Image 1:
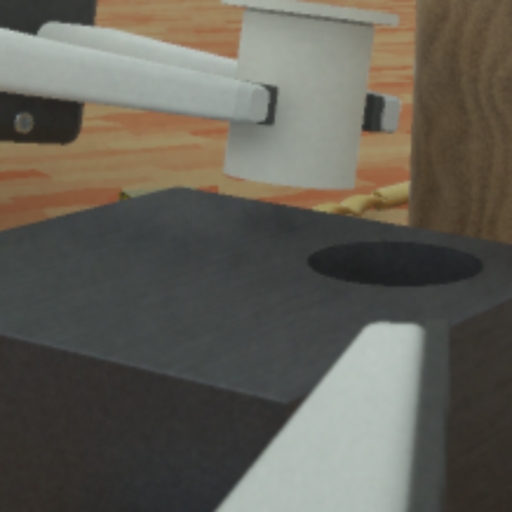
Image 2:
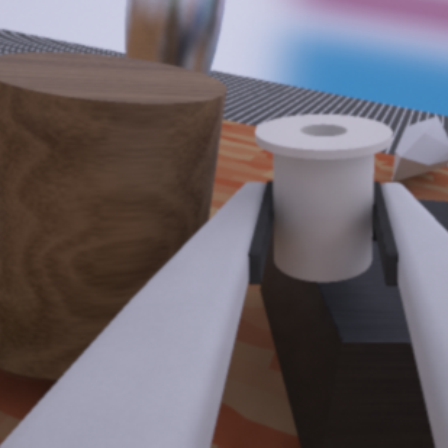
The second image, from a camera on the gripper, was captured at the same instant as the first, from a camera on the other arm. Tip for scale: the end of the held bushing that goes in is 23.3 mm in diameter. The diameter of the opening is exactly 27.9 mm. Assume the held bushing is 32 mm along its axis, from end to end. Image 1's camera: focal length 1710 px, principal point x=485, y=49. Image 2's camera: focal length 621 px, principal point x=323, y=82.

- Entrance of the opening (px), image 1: x=395, y=262
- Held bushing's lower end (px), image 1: x=288, y=179
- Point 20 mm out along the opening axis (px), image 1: x=400, y=137
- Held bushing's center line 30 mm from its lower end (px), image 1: x=310, y=12
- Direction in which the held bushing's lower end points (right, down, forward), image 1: [-0.13, 0.99, 0.00]
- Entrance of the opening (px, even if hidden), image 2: x=360, y=221
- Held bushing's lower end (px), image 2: x=322, y=257
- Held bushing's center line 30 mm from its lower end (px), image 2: x=323, y=136
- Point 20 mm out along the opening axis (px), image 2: x=372, y=158
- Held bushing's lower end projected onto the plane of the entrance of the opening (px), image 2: x=319, y=276
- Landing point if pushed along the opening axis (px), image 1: x=288, y=206
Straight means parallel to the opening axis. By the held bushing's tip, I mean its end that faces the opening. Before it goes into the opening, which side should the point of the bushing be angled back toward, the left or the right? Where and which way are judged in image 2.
It should be angled back toward the left.
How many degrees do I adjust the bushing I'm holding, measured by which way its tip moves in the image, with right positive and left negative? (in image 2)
-9°
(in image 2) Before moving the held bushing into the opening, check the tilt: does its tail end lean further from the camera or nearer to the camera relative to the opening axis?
Nearer
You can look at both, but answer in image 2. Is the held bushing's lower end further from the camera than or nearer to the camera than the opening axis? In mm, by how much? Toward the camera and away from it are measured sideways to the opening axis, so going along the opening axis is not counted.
Nearer, 40.8 mm
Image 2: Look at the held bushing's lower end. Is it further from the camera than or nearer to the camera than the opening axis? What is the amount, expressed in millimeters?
Nearer, 40.8 mm
